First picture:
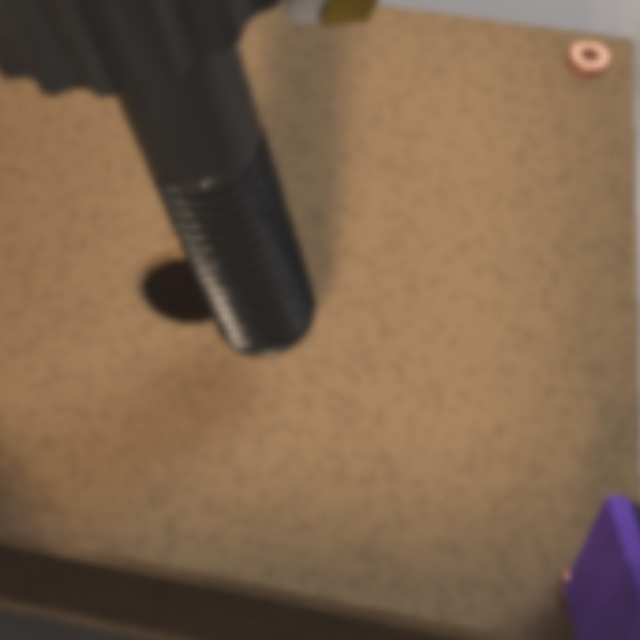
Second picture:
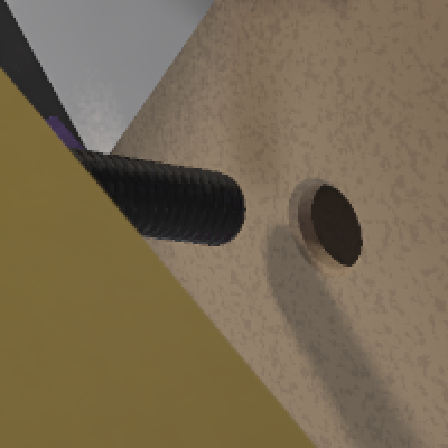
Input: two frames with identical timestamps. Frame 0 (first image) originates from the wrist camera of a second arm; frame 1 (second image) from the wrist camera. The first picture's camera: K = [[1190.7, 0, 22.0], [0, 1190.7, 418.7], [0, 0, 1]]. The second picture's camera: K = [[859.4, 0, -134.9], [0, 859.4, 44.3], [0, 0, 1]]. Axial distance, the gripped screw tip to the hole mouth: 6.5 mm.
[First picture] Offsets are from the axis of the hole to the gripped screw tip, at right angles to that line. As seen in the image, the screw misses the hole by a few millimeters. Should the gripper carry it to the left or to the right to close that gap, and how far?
To the left, 8.4 mm

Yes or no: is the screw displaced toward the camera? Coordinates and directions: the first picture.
Yes

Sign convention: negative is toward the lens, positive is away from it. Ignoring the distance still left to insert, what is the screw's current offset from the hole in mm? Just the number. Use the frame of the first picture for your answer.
-7.6

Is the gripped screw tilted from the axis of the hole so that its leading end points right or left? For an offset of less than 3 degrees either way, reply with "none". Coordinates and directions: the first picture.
Right

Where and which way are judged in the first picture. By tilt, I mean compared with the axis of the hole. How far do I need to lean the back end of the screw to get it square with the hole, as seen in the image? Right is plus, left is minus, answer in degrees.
18°

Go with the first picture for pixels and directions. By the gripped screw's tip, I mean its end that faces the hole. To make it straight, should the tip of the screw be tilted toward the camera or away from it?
The tip should be tilted 6° toward the camera.

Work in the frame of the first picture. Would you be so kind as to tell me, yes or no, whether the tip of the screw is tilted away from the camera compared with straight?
Yes
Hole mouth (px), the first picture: (190, 279)
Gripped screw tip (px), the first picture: (267, 316)
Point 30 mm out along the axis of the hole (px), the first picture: (222, 67)
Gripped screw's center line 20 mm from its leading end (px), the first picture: (221, 193)
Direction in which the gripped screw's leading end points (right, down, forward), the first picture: [0.36, 0.45, 0.82]
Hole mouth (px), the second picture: (323, 227)
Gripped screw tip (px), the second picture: (217, 209)
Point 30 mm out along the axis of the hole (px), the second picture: (99, 265)
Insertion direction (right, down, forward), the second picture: [0.97, -0.09, 0.23]
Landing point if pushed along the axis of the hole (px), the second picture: (259, 202)
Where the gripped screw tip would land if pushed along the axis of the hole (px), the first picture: (257, 352)

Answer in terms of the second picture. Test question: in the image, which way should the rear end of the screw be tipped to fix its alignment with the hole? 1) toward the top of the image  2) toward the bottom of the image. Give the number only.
2

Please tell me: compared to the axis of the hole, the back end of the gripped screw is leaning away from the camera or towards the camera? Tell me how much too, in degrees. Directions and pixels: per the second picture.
16 degrees towards

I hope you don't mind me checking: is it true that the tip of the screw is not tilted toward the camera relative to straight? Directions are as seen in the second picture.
Yes
